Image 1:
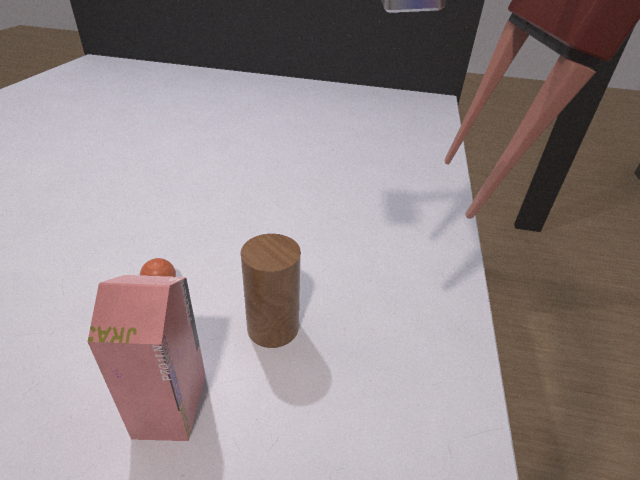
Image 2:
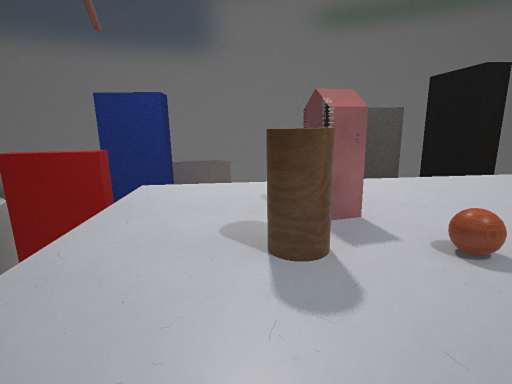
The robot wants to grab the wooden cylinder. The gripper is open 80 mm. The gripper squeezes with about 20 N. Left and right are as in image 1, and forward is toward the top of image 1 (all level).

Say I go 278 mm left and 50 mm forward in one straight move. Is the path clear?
Yes
